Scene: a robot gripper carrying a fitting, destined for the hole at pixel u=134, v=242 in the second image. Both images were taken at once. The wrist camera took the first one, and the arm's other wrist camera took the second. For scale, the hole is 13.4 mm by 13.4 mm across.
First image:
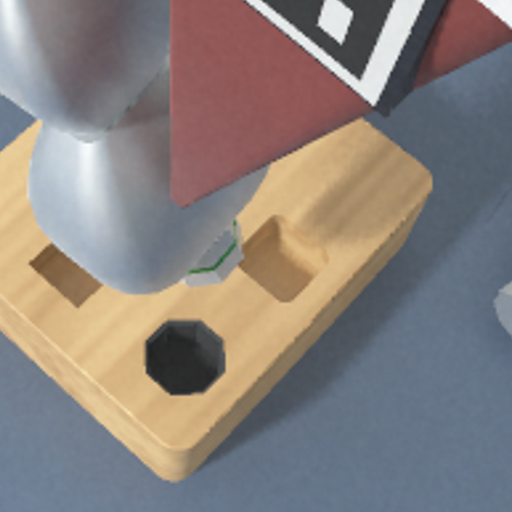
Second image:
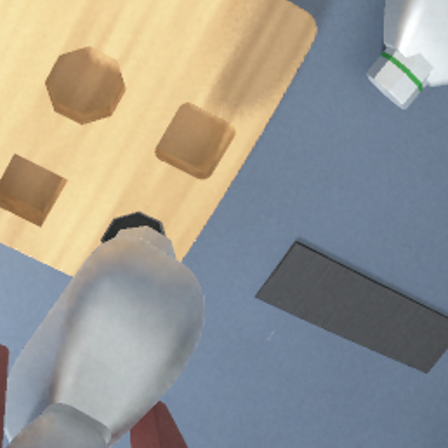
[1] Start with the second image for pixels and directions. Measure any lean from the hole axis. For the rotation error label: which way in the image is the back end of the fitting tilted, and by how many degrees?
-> Left, 17°
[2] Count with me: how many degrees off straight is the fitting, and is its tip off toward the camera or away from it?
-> 3 degrees, toward the camera.
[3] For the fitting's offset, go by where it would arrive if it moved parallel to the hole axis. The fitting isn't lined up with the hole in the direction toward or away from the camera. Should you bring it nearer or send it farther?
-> Farther
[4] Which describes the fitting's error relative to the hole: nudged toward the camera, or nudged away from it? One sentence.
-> It's nudged toward the camera.
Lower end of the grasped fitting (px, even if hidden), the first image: (204, 250)
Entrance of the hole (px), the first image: (185, 356)
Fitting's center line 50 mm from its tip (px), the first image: (111, 89)
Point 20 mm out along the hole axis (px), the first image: (190, 315)
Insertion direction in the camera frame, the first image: [-0.01, 0.41, 0.91]
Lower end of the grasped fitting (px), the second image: (142, 254)
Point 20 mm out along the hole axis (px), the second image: (140, 284)
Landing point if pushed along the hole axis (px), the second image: (134, 203)
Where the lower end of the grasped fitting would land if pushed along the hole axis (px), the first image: (196, 308)
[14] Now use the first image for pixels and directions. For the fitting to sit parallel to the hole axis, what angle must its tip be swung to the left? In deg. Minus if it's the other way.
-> 17
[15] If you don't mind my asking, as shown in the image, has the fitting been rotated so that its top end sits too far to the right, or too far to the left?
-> Its top end sits 17° too far to the left.
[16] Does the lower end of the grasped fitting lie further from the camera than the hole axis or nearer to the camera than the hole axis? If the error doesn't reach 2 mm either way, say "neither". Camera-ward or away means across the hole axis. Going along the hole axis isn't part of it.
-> Further
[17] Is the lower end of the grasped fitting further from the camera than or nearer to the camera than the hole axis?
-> Further
